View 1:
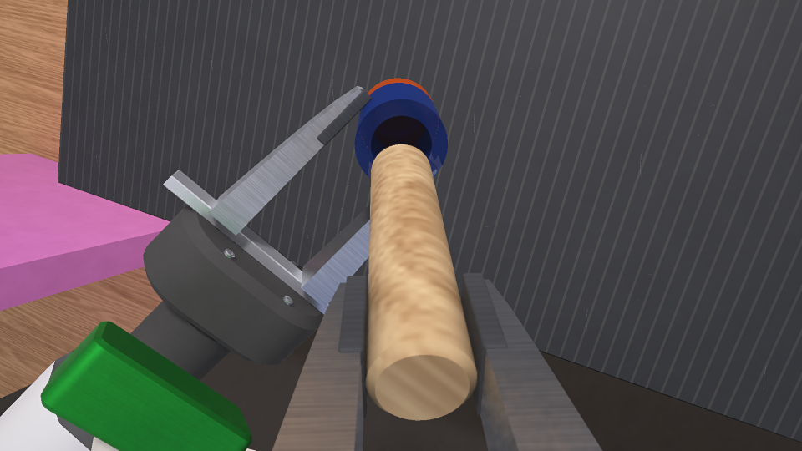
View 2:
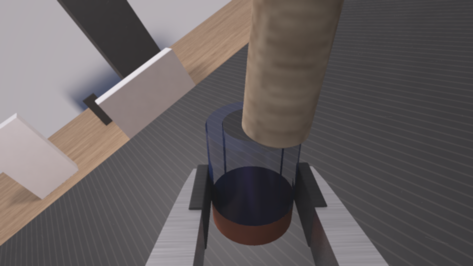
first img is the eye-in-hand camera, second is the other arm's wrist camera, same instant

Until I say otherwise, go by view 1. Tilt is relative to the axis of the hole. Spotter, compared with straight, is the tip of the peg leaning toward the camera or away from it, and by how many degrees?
Toward the camera, 5°
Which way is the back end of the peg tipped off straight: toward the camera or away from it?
The back end is tipped away from the camera.
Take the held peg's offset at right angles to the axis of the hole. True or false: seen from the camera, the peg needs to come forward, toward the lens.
True
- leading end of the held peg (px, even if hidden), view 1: (400, 170)
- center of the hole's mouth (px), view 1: (401, 146)
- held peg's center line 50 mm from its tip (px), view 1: (407, 234)
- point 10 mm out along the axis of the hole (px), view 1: (402, 153)
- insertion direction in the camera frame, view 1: [-0.04, -0.43, 0.90]
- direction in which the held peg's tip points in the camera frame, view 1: [-0.04, -0.51, 0.86]
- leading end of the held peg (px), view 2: (274, 130)
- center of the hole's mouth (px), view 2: (253, 123)
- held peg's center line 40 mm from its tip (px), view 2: (293, 18)
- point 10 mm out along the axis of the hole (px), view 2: (254, 100)
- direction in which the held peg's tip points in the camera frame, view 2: [-0.06, 0.80, 0.60]
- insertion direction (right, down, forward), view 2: [0.01, 0.83, 0.55]
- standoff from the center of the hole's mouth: 1.1 mm
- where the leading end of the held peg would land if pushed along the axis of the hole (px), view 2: (274, 132)
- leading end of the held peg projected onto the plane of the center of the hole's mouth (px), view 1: (400, 169)
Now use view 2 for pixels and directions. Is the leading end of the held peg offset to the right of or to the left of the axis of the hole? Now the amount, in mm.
right, 8.0 mm
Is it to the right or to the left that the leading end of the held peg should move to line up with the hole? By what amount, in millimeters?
left, 8.0 mm
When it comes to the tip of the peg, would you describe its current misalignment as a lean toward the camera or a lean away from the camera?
Away
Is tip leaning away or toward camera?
away
